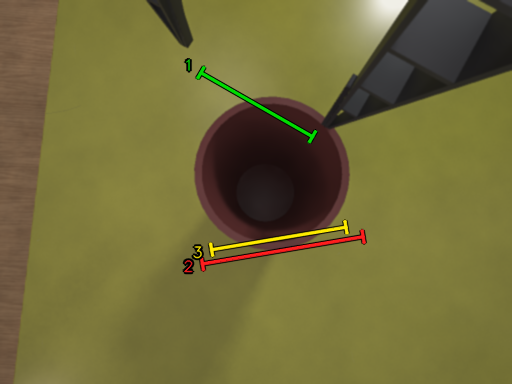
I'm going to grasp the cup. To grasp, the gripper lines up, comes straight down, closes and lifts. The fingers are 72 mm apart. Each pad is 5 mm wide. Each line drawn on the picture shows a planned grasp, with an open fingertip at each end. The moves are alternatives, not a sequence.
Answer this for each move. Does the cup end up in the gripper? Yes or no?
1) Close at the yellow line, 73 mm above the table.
No
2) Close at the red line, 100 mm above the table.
No
